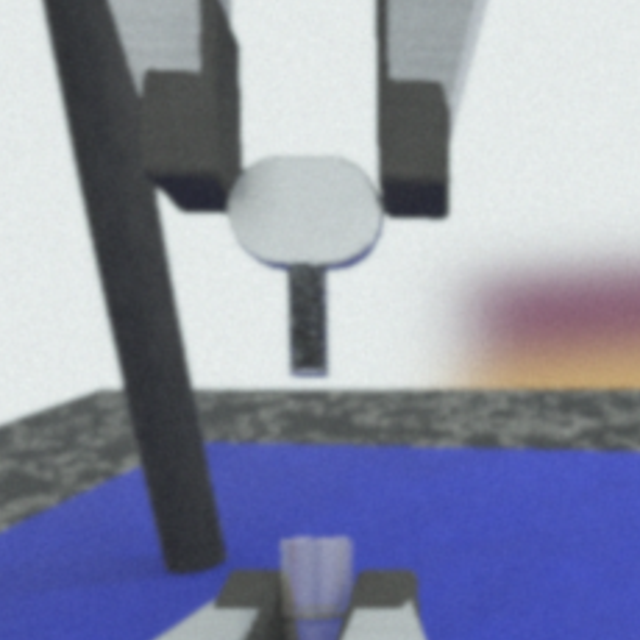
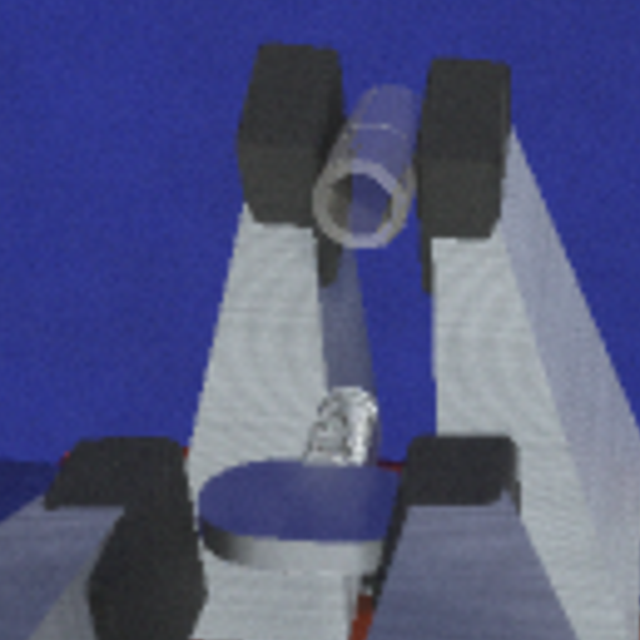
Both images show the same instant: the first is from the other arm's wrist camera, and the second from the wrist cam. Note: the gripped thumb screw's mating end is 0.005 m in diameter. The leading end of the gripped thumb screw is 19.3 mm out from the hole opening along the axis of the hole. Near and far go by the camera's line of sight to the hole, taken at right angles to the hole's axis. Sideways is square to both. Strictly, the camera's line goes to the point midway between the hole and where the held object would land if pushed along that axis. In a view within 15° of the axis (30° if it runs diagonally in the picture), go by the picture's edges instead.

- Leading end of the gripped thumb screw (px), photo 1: [309, 375]
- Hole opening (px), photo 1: [317, 539]
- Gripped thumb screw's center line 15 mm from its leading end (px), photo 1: [306, 243]
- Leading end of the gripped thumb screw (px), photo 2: [349, 409]
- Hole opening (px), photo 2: [359, 205]
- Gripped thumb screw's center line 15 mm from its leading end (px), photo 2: [319, 495]
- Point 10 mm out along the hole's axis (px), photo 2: [343, 245]
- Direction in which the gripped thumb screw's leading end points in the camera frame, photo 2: [-0.01, -0.48, 0.88]
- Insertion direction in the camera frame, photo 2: [-0.02, -0.49, 0.87]
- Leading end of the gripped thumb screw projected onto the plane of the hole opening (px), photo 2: [380, 317]
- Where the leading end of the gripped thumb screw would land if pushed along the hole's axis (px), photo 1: [312, 542]

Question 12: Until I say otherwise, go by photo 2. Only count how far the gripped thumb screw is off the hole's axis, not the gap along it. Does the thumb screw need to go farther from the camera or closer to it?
Closer to the camera, by 10.2 mm.

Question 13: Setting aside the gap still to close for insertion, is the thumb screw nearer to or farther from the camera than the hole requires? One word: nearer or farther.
farther

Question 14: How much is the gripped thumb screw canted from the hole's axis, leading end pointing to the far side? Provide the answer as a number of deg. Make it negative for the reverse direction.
1

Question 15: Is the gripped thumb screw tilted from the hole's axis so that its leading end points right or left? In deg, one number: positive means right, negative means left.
0

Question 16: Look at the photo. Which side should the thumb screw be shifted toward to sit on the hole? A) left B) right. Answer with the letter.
A

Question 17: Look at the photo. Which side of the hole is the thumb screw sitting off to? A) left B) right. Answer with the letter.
B

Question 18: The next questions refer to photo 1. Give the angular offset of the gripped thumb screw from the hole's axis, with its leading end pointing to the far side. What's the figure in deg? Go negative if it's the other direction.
-1

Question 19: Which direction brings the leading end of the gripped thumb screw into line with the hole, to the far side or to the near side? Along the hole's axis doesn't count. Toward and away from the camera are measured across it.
Far side
